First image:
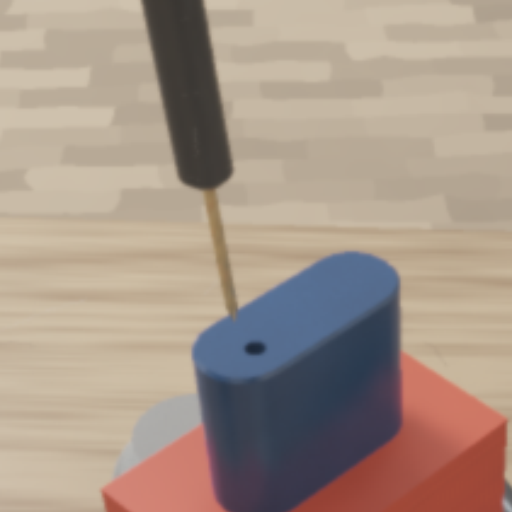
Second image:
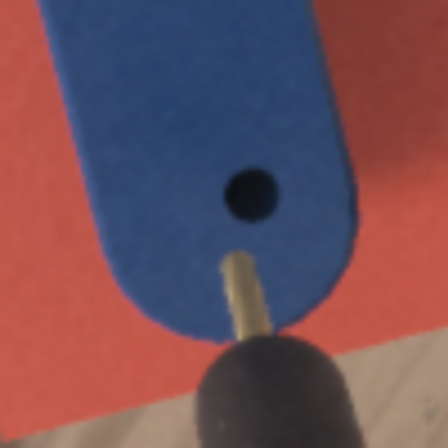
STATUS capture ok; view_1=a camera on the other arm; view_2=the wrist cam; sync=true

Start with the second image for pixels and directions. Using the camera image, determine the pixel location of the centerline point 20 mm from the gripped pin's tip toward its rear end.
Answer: (257, 347)
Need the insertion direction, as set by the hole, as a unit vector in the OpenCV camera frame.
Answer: [-0.09, -0.15, 0.98]
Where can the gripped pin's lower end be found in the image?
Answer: (235, 253)
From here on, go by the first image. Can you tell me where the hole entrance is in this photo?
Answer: (255, 348)
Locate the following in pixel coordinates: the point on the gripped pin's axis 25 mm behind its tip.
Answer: (211, 202)
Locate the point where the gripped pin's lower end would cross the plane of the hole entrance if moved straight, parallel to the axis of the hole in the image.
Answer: (237, 348)
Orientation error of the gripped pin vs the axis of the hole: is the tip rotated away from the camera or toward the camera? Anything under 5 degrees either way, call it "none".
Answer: none
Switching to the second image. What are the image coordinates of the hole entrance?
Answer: (252, 195)
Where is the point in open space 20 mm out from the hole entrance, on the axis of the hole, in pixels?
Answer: (276, 263)
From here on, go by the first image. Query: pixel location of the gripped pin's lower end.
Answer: (234, 321)
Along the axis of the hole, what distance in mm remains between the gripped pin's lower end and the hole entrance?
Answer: 6.0 mm
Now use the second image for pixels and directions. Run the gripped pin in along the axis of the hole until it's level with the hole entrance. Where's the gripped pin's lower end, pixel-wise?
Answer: (229, 232)
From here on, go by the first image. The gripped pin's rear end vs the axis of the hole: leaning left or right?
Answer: Left
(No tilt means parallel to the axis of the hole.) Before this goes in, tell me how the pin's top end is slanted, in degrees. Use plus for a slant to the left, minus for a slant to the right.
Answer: +3°
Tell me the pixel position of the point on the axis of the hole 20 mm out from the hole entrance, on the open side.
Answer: (244, 255)
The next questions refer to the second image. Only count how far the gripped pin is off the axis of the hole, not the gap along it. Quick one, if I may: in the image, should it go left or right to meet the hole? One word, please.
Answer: right
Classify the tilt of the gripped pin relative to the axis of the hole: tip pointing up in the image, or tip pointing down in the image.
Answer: Up
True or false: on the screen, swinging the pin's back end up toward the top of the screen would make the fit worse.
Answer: False
